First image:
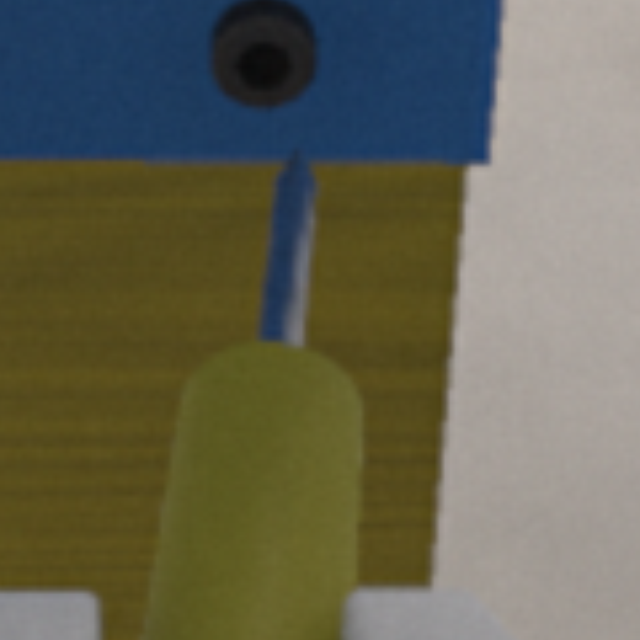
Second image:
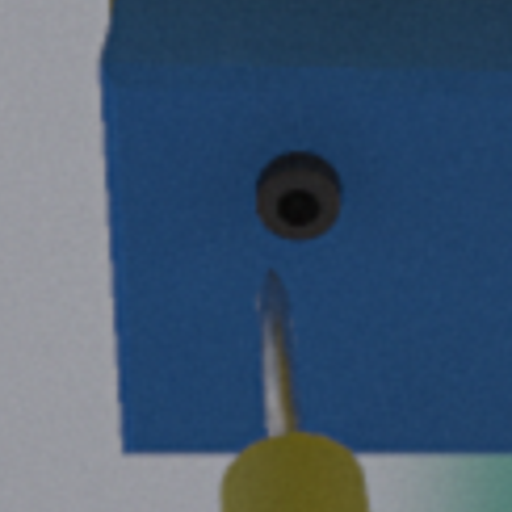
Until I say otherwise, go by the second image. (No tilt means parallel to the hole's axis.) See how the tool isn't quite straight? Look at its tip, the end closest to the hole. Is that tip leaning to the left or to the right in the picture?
Left
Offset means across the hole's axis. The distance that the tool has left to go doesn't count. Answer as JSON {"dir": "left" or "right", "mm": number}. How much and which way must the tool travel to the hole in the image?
{"dir": "right", "mm": 2.1}
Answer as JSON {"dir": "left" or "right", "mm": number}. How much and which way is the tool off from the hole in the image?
{"dir": "left", "mm": 2.1}
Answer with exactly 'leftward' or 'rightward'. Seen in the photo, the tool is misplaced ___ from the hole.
leftward
